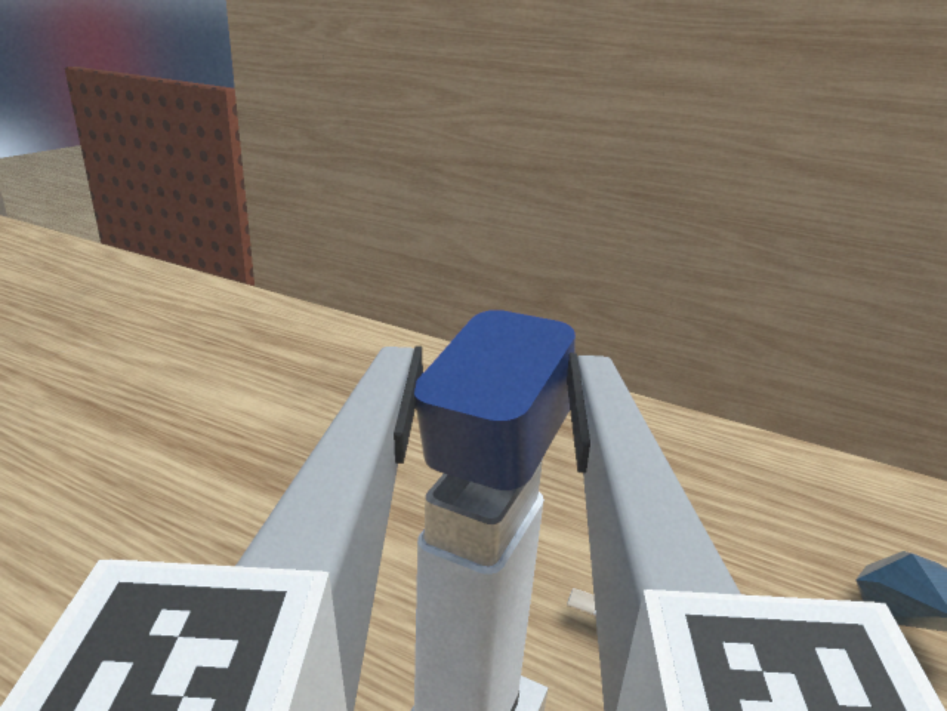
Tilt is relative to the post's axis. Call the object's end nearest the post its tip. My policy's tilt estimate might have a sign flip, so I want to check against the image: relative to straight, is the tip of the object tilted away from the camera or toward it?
The tip is tilted away from the camera.
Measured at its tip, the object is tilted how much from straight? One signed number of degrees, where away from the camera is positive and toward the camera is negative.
+8°
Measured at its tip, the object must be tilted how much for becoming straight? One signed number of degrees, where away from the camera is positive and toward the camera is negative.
-8°
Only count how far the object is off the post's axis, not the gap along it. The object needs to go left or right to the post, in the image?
Left
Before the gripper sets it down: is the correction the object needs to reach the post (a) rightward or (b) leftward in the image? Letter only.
b
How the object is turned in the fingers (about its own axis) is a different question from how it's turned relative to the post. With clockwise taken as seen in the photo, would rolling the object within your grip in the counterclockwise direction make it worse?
No
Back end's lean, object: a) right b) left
b
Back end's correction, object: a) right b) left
a
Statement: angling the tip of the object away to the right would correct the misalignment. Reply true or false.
false
